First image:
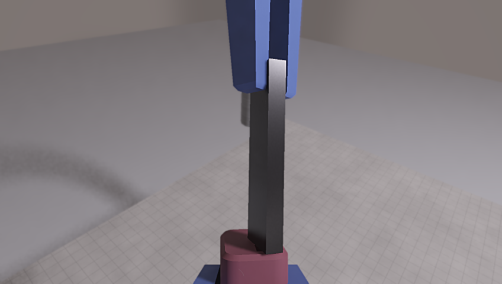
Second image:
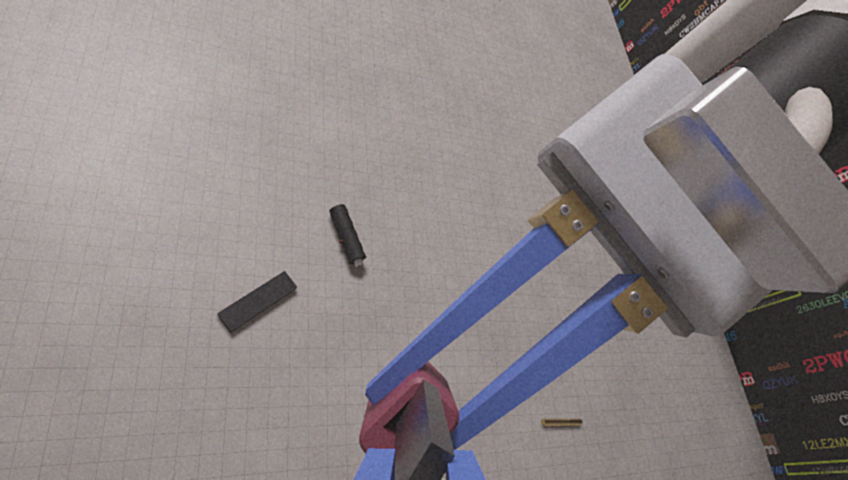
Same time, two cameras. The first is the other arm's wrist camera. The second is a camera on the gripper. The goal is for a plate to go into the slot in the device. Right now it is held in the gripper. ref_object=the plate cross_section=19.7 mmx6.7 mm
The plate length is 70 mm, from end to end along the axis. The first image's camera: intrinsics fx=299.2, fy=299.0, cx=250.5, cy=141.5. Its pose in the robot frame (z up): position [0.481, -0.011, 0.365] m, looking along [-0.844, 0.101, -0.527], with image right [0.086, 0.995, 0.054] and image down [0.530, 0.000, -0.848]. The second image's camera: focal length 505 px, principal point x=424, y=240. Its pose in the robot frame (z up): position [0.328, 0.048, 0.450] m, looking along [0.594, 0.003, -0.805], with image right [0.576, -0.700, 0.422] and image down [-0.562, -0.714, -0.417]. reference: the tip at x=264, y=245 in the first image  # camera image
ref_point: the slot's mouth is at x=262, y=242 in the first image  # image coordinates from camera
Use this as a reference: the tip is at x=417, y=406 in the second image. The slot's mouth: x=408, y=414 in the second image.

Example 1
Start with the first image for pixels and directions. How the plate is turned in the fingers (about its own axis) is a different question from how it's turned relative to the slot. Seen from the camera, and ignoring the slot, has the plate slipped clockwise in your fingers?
Yes

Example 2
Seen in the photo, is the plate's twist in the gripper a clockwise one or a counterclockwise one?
It's a clockwise twist.

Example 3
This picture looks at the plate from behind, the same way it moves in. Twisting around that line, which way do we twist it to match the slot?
Clockwise.

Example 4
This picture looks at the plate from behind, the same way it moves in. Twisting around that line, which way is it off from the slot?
Counterclockwise.

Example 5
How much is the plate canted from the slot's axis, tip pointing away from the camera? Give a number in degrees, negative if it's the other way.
0

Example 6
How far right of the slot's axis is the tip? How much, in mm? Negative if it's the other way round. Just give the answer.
0.6

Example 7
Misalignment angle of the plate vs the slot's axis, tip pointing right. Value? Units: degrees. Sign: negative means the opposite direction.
-1

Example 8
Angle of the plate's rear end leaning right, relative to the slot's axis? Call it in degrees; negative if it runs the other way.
1

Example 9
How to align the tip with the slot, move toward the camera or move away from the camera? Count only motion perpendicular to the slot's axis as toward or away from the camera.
away

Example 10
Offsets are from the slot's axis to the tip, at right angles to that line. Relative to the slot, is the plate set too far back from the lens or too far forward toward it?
Too far forward toward the lens, 4.3 mm.
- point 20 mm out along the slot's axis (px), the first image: x=262, y=192
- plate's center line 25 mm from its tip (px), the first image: x=265, y=181
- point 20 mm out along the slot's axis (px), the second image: x=409, y=431
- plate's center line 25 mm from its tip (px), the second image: x=418, y=426
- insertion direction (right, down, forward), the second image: [-0.04, 0.05, 1.00]
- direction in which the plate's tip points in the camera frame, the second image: [-0.03, 0.06, 1.00]
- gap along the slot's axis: 0.3 mm
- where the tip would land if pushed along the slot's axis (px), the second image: x=417, y=406
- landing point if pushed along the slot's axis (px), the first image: x=264, y=246

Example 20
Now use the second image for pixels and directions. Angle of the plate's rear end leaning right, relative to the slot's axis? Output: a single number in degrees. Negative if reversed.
-1
